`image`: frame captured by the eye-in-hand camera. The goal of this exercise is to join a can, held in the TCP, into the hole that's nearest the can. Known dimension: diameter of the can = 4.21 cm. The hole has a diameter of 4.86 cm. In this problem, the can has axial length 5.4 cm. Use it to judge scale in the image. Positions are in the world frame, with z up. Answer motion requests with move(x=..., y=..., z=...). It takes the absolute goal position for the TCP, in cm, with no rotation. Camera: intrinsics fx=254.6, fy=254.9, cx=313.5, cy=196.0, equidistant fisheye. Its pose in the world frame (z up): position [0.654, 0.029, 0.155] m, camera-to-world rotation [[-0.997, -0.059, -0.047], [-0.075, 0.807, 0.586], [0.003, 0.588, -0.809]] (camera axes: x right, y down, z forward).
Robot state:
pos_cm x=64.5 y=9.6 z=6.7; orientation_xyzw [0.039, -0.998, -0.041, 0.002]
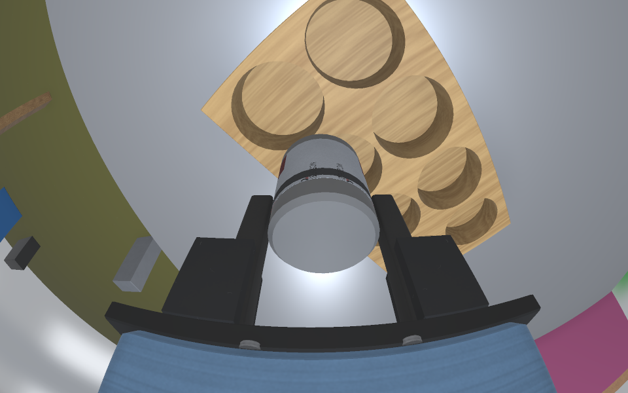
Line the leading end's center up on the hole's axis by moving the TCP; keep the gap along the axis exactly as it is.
move(x=63.2, y=10.2, z=6.7)
